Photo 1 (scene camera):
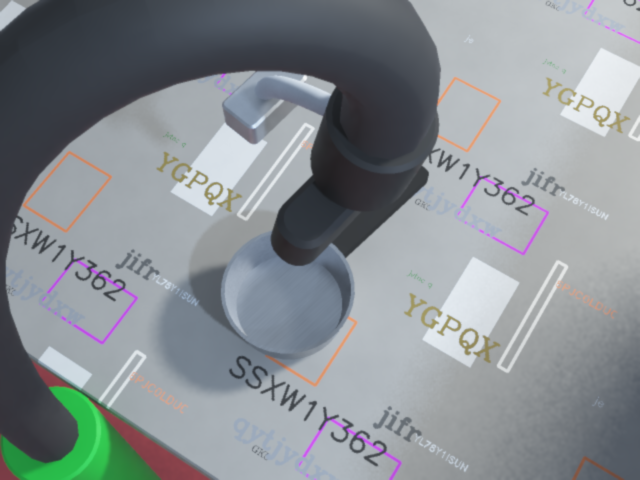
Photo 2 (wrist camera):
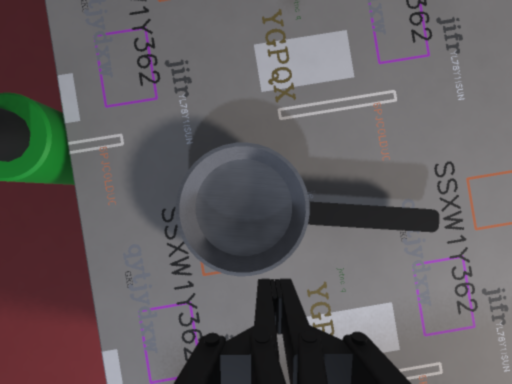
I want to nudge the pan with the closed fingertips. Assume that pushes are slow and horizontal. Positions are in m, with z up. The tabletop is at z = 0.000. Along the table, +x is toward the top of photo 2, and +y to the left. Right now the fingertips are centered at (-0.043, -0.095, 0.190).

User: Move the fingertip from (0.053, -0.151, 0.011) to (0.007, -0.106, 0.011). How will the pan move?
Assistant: It slides along with almost no turn.
